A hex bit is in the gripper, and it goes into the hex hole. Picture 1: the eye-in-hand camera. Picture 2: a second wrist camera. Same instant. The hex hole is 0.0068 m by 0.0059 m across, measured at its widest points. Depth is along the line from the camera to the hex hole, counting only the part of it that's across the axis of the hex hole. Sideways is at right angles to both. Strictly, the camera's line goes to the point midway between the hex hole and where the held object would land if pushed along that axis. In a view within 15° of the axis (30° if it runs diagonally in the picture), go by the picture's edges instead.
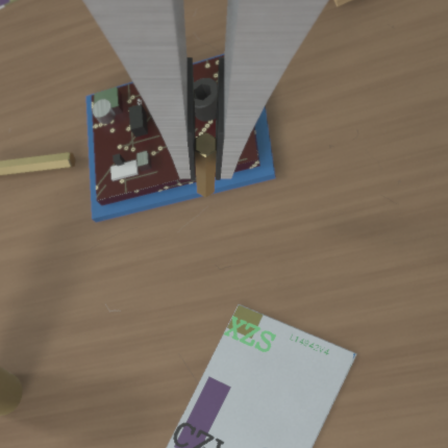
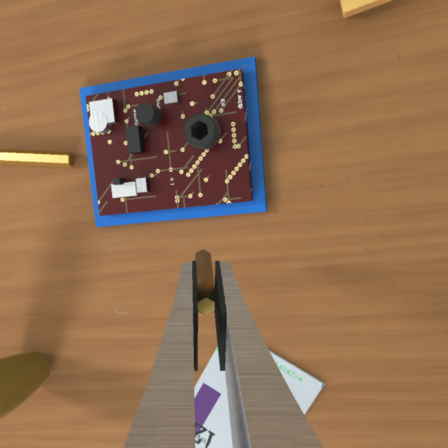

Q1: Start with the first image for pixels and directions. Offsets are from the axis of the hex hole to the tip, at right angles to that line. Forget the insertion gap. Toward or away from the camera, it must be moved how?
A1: Away from the camera
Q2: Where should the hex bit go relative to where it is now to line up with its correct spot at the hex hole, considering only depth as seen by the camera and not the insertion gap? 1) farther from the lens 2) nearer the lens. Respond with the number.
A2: 1
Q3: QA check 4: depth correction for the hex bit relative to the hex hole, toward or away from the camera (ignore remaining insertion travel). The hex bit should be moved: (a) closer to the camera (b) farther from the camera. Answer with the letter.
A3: b
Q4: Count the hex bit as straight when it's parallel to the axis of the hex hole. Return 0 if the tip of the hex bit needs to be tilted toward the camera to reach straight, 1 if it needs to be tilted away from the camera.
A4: 0
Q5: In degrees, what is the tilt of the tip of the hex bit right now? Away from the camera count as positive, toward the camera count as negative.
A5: +20°
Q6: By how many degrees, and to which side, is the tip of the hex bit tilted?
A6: 9° to the left
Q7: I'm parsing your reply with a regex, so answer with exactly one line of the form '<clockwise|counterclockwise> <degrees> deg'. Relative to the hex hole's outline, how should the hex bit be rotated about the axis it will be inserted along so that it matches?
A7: counterclockwise 8 deg
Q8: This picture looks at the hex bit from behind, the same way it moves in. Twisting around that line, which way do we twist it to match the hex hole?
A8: Counterclockwise.
